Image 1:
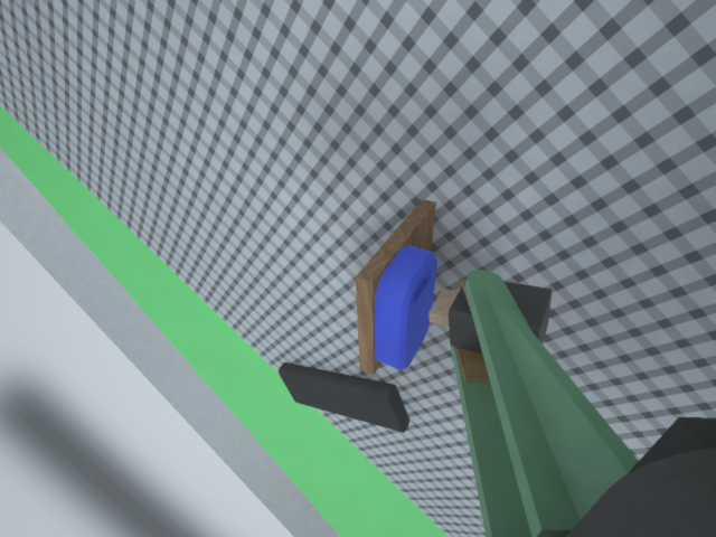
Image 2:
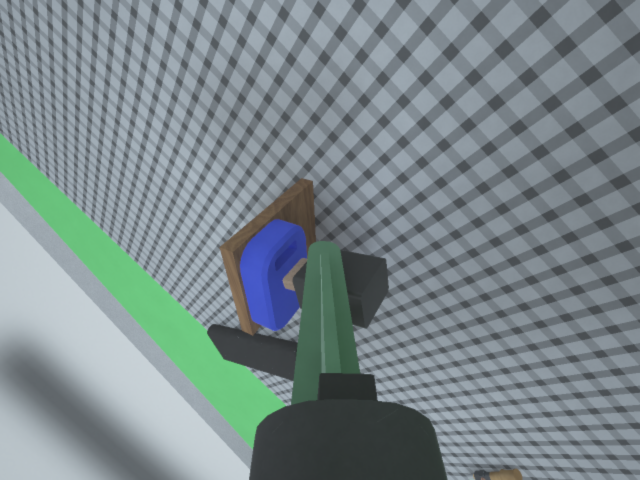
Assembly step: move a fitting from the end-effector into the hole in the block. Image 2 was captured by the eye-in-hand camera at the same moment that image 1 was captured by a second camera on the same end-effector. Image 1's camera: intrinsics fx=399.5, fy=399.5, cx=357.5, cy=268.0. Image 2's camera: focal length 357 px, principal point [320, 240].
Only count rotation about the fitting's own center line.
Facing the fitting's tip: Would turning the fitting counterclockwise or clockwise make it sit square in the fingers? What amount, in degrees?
Counterclockwise, 4°
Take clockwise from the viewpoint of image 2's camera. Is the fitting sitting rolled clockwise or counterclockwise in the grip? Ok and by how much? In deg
Counterclockwise, 4°
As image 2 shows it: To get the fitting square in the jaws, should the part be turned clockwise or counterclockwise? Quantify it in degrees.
Clockwise, 4°
